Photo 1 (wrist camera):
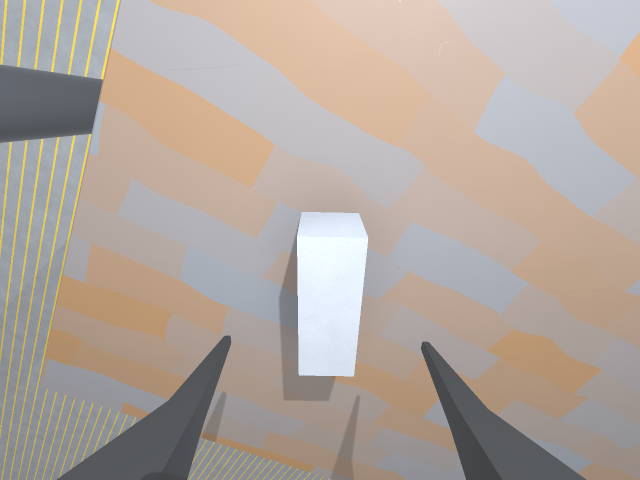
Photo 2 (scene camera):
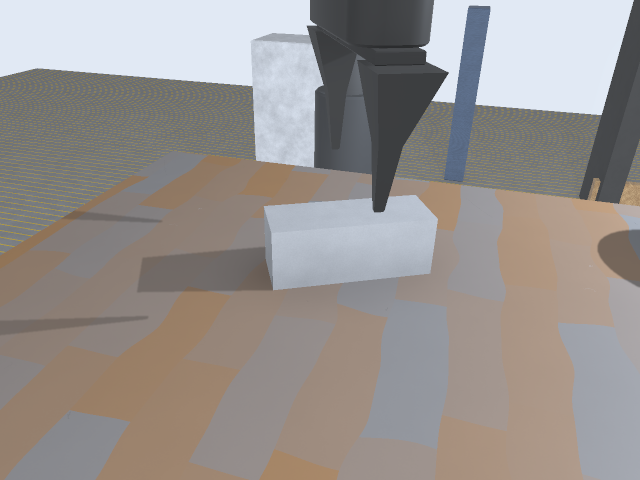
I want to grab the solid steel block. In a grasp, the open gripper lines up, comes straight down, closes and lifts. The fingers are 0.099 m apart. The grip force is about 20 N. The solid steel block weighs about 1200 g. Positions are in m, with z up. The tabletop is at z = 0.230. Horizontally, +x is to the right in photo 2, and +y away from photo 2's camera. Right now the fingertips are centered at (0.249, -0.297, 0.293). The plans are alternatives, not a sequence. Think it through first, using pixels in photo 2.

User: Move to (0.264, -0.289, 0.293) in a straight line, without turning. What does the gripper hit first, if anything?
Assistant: Path of the gripper's tip: (353, 175) to (378, 171)
Height above the table: 0.063 m to 0.063 m
Nothing is in the way.
Answer: Nothing

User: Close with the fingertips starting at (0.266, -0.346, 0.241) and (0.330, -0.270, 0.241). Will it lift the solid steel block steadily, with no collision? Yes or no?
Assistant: Open fingertips: (384, 293) and (463, 233)
Their height above the table: 0.011 m
Way in: clear.
The fingers overlap it by 0.029 m from their tips.
They meet a corner or a slope.
That's too steep for friction to hold.
Answer: No

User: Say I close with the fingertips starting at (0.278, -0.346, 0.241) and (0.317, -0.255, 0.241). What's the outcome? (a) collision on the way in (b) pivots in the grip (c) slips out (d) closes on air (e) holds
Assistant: Open fingertips: (406, 294) and (441, 223)
Their height above the table: 0.011 m
Way in: clear.
The fingers overlap it by 0.029 m from their tips.
They meet a corner or a slope.
That's too steep for friction to hold.
Answer: c

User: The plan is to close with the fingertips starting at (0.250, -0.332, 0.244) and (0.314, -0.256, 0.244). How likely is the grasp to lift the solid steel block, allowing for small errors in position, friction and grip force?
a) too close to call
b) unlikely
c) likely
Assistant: Open fingertips: (355, 276) and (437, 220)
Their height above the table: 0.014 m
Way in: clear.
The fingers overlap it by 0.026 m from their tips.
They meet a corner or a slope.
That's too steep for friction to hold.
Answer: b

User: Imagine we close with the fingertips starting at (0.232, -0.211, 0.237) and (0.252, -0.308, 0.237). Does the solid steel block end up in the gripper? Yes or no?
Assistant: Open fingertips: (323, 201) and (354, 265)
Their height above the table: 0.007 m
Way in: a finger hits the solid steel block at (360, 219).
Answer: No

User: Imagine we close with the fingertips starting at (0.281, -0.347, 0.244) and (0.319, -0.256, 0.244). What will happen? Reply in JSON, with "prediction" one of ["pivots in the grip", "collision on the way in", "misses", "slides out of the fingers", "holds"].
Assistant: Open fingertips: (410, 291) and (445, 220)
Their height above the table: 0.014 m
Way in: clear.
The fingers overlap it by 0.026 m from their tips.
They meet a corner or a slope.
That's too steep for friction to hold.
Answer: {"prediction": "slides out of the fingers"}

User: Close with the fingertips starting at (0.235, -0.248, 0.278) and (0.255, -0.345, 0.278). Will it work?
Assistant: Open fingertips: (329, 169) and (368, 235)
Their height above the table: 0.048 m
Way in: clear.
Between the pads: nothing. They close 0.009 m short of it.
Answer: No

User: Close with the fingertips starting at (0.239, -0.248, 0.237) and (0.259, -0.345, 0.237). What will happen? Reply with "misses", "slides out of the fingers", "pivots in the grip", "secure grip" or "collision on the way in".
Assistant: Open fingertips: (333, 222) and (370, 298)
Their height above the table: 0.007 m
Way in: clear.
The fingers overlap it by 0.033 m from their tips.
Width at the pads: 0.037 m
Once gripped, the pads press on it head-on.
Weight: about 1200 g
Center of mass: (347, 240), 0.002 m horizontally from the middle of where it's gripped
The pads can hold that.
Answer: secure grip
